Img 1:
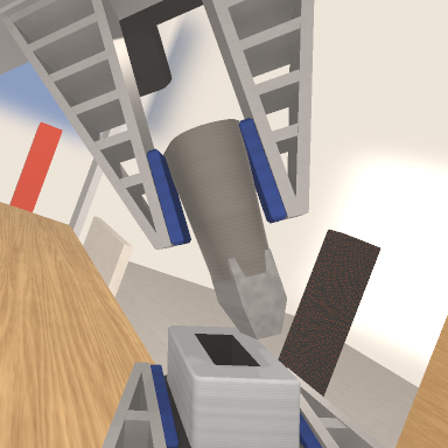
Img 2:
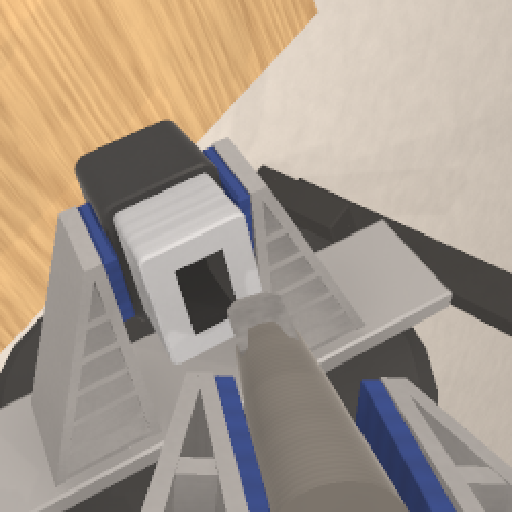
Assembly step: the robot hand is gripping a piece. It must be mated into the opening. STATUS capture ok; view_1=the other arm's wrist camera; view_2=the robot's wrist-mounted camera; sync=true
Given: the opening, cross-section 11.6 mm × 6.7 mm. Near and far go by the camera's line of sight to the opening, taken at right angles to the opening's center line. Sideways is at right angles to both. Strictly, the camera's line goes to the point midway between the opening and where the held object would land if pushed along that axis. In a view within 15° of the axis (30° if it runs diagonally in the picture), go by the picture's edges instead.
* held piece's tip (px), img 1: (259, 333)
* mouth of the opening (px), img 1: (224, 348)
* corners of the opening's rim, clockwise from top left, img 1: (194, 333), (232, 334), (261, 366), (214, 364)
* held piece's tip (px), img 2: (257, 317)
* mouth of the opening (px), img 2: (208, 292)
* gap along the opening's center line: 0.39 cm
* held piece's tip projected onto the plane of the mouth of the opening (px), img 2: (241, 296)
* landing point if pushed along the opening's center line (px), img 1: (259, 358)
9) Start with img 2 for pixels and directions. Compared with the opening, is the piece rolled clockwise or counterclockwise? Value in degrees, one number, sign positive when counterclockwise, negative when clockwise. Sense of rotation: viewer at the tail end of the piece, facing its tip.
1.5
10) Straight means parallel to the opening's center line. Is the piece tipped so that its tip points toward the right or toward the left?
Its tip points toward the right.
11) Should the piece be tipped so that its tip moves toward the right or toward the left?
Its tip should move toward the left.
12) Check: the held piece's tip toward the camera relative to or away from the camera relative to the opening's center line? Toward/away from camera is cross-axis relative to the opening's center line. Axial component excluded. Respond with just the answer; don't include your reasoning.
away
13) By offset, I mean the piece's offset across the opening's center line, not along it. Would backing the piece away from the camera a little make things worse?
Yes
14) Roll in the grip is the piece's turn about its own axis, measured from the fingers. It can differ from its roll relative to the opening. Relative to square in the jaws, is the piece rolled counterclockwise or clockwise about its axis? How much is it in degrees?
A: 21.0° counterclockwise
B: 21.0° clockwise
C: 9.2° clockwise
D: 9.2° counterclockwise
A
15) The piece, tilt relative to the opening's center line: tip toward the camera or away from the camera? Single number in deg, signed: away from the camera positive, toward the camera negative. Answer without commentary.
16.1
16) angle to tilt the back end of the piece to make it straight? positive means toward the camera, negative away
-16.1°
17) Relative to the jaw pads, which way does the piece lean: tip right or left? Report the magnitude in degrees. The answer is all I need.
0.0°
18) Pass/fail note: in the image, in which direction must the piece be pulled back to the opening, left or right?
Left
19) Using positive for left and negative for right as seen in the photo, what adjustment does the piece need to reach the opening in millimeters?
+3.3 mm
